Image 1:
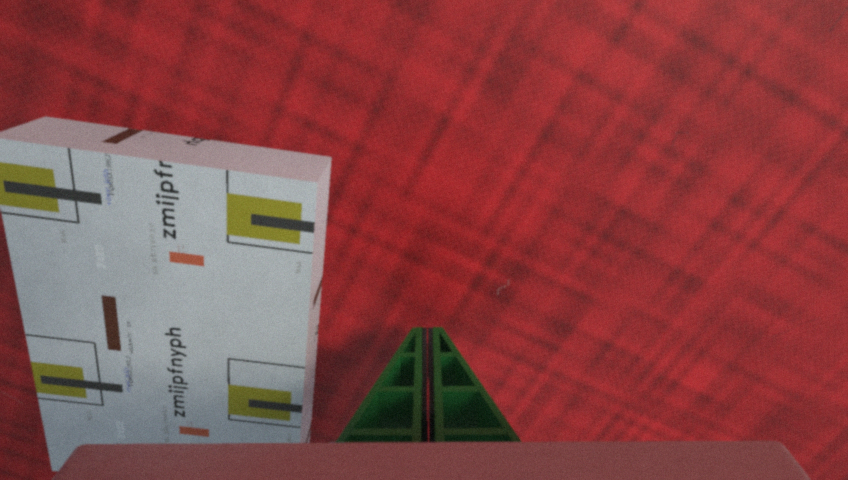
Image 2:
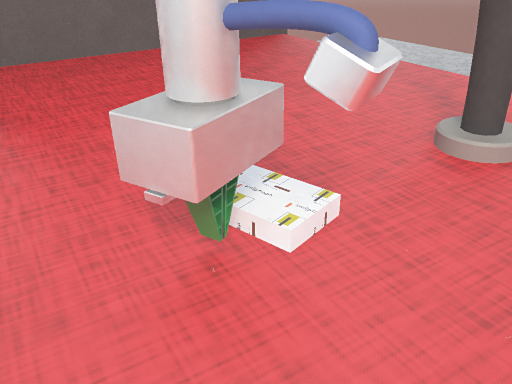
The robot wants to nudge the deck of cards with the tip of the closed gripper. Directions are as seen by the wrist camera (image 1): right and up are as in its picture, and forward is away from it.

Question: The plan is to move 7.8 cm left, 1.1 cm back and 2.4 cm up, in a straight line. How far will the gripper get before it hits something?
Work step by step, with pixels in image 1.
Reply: Path of the gripper's tip: (427, 354) to (104, 265)
Height above the table: 1.1 cm to 1.1 cm
After 2.4 cm, a finger hits the deck of cards at (306, 316).
Answer: About 2.4 cm

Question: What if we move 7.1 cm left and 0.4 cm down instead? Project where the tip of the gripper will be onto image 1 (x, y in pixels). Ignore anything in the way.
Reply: (157, 369)

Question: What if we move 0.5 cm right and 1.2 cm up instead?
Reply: (445, 310)

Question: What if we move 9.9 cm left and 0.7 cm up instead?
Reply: (48, 328)

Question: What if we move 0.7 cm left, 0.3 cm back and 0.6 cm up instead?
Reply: (401, 335)
